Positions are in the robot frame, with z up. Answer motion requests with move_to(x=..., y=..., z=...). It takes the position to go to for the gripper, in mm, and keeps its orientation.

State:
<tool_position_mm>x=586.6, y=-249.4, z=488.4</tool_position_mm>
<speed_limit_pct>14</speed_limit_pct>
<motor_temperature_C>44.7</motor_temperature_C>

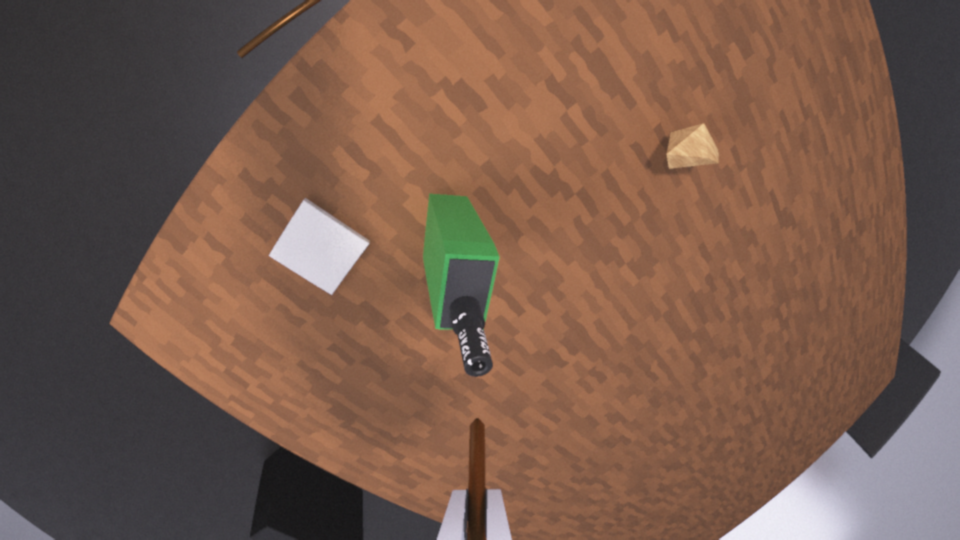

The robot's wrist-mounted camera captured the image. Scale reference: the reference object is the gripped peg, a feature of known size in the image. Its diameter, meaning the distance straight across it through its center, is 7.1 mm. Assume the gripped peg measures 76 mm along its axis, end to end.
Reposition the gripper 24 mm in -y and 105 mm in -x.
move_to(x=481.6, y=-273.4, z=488.4)
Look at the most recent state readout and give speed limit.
14%
